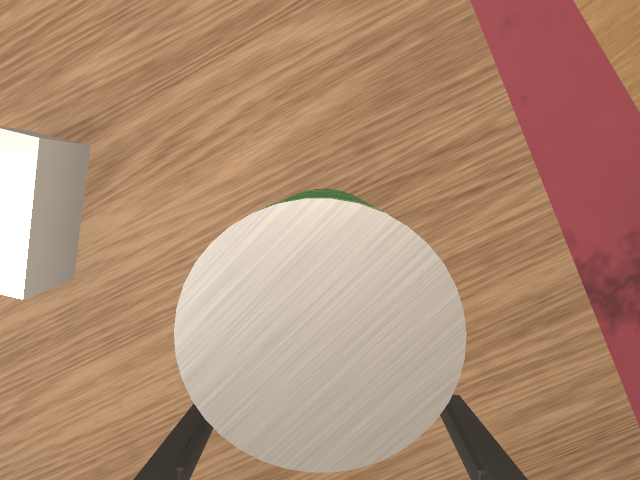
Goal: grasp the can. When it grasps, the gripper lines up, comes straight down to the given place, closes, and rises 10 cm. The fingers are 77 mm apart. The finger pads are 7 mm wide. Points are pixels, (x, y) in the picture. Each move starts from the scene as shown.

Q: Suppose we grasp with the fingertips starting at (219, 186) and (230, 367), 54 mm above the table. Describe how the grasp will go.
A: It slips out as the fingers close.

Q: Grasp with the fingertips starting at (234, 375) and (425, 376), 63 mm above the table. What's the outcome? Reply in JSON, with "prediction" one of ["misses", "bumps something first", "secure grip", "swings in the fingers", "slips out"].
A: {"prediction": "slips out"}
